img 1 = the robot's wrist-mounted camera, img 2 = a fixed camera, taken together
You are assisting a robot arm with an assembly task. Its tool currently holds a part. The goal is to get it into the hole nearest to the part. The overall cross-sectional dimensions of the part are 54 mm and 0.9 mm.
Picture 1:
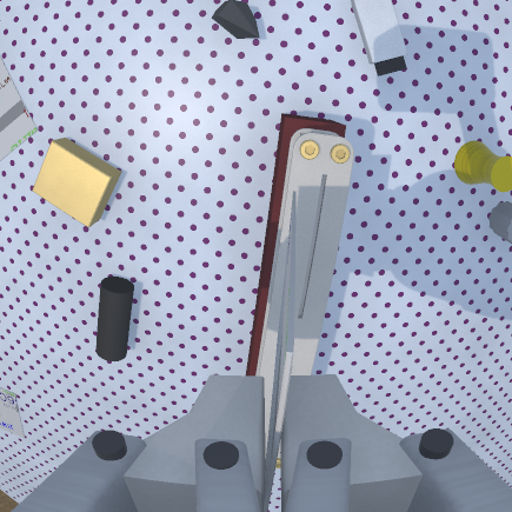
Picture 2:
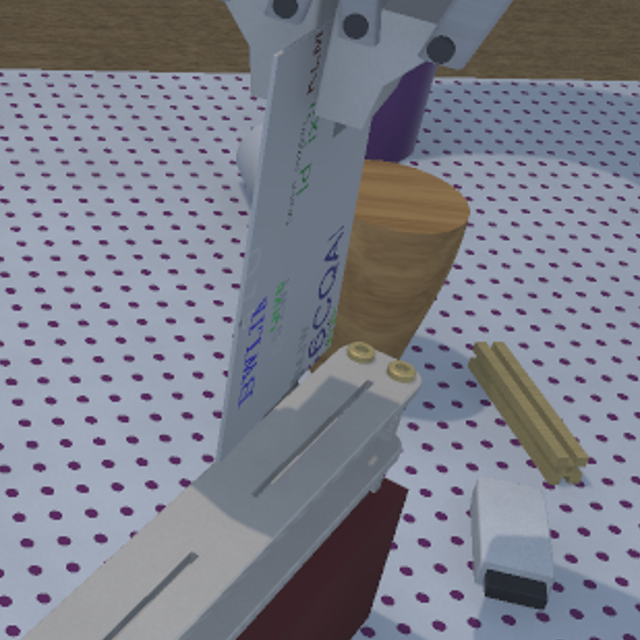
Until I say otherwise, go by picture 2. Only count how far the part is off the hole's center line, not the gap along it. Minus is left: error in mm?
-10 mm

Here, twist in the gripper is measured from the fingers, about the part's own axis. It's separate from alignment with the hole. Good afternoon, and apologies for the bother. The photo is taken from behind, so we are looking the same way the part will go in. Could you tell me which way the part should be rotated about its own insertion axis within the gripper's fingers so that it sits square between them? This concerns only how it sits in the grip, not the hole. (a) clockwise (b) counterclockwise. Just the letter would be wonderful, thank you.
b

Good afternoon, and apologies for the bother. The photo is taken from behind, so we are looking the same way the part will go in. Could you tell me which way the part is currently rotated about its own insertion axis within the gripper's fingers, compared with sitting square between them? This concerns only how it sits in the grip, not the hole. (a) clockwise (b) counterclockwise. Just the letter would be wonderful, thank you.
a

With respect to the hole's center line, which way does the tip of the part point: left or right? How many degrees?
right, 4 degrees

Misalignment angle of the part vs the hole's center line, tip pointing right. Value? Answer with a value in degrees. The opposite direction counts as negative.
+4

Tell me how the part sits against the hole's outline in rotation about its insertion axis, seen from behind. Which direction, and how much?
Counterclockwise, 3 degrees

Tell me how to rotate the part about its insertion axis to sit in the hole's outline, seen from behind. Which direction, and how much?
Clockwise, 3 degrees

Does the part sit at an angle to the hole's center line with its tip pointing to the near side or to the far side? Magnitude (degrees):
near side, 1 degree
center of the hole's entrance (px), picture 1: (312, 251)
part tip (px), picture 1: (286, 269)
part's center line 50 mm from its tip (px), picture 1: (280, 357)
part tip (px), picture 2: (276, 400)
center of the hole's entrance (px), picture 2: (316, 435)
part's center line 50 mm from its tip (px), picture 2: (311, 189)
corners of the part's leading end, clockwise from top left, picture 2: (324, 347), (327, 349), (222, 460), (218, 459)
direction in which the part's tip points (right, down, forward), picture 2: [-0.06, 0.88, 0.48]
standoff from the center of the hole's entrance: 7 mm
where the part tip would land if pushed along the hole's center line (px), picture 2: (270, 427)
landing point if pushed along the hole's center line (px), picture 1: (285, 261)
